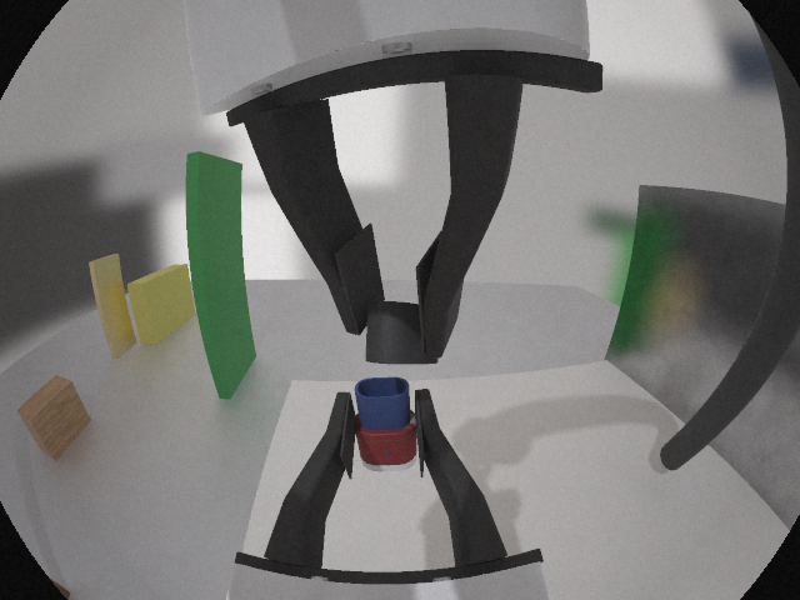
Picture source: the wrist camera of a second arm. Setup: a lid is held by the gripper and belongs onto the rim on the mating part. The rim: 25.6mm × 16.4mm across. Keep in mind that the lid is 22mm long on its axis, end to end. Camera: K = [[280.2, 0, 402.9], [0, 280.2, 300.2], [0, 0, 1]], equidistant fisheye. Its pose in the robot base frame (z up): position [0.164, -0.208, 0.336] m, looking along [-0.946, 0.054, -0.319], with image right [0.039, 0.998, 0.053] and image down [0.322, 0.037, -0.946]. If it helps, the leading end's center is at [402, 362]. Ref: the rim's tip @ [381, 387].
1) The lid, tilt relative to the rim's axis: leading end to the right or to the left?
Left
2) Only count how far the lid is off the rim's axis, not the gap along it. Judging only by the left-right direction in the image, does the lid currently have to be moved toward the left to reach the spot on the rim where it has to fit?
Yes
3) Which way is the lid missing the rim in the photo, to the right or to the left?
It's missing it to the right.
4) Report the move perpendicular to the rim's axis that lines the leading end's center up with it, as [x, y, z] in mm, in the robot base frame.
[-13.3, -9.9, -1.0]
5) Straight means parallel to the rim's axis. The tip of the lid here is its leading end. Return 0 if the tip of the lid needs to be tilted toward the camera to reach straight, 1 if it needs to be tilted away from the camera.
1
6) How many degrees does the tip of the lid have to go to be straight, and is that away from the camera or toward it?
26.8°, away from the camera
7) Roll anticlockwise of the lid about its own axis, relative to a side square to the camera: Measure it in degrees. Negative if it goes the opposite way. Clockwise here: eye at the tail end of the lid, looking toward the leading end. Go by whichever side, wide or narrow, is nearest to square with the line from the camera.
35.4
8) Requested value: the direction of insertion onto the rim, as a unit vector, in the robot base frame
[0.01, 0.09, -1.00]
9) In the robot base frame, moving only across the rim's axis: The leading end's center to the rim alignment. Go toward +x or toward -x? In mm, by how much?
13.3 mm -x
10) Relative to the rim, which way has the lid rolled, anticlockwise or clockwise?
Anticlockwise
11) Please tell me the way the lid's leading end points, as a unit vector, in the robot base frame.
[0.46, -0.01, -0.89]
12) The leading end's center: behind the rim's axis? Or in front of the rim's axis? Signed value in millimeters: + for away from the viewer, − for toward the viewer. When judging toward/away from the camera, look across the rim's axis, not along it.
-13.7
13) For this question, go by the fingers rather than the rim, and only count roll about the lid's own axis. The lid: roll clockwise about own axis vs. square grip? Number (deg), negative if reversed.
35.2
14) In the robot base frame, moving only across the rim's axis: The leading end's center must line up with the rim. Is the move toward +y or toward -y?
-y
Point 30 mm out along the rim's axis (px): [376, 328]
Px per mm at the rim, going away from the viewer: 1.2
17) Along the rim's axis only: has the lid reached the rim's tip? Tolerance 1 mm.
No
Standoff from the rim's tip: 21.2 mm
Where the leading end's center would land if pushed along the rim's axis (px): [404, 404]
